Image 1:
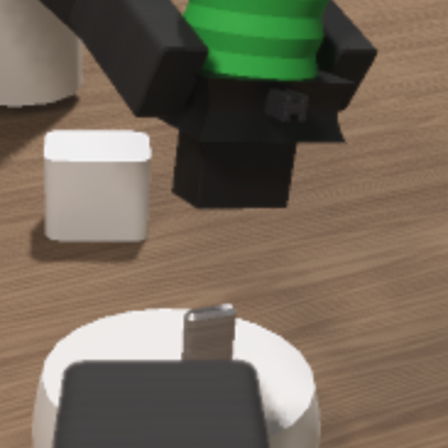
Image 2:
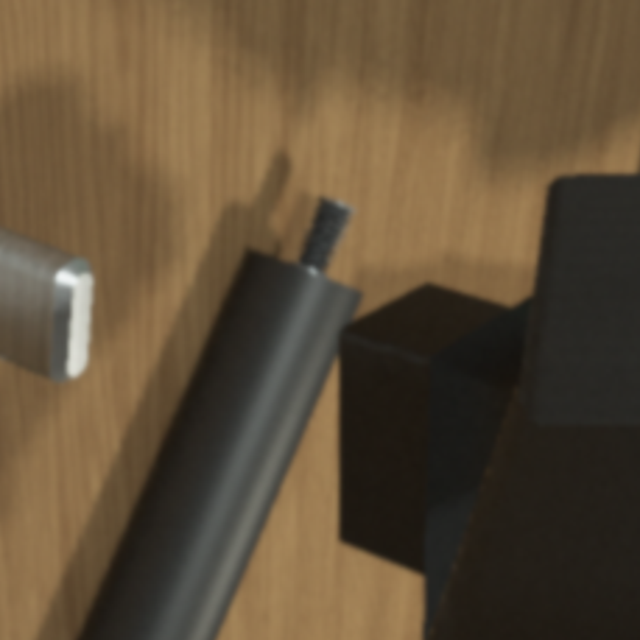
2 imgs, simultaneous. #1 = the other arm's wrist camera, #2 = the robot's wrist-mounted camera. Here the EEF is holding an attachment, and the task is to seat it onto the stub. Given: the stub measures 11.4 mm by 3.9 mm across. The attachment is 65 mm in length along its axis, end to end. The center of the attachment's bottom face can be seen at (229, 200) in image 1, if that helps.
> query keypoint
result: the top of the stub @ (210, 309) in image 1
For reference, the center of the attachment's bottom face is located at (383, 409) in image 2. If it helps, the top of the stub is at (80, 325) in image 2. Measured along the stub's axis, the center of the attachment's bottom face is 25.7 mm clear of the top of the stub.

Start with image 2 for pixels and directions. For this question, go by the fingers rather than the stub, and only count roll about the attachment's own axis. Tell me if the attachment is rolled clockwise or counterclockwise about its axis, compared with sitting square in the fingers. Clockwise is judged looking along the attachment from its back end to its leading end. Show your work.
Across its leading end, its midline runs from (381, 511) to (384, 301)
Square in the fingers, that would run from (396, 498) to (368, 312)
So it's rolled about 12° clockwise
=> Clockwise
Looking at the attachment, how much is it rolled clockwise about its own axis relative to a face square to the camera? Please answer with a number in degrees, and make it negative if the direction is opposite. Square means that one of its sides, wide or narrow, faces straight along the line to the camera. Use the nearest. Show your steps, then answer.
Across its leading end, its midline runs from (381, 511) to (384, 301)
Square to the camera, that would run from (338, 525) to (425, 298)
So it's rolled about 35° counterclockwise
=> -35
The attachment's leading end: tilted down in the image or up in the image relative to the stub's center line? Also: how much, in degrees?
Down, 2 deg
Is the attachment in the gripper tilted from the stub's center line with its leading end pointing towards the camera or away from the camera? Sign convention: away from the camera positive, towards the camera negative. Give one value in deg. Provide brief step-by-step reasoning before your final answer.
Leading end at (383, 409)
10 mm back along its center line: (487, 446)
If it were straight, that would be at (493, 454)
The difference has a component of 6.3 px towards the camera
At about 3.8 px/mm, that's 6.3 / 3.8 = 1.7 mm
Its back end leans asin(1.7 / 10) = 10° that way, so its leading end points away from the camera
=> +10
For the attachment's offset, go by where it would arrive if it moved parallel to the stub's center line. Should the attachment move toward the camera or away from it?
toward
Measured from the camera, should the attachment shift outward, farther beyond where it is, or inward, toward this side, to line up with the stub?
Inward
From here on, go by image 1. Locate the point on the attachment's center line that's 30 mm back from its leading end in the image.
(251, 33)
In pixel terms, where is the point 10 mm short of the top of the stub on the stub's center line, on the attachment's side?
(213, 264)
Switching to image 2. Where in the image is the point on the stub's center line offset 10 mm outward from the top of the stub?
(180, 366)
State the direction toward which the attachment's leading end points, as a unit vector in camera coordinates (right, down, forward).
[-0.89, -0.23, 0.40]
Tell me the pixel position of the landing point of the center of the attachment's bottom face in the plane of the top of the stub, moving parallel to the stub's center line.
(122, 305)
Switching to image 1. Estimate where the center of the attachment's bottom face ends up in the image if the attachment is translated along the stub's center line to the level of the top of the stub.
(220, 320)
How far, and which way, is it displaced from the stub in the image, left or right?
2.1 mm right
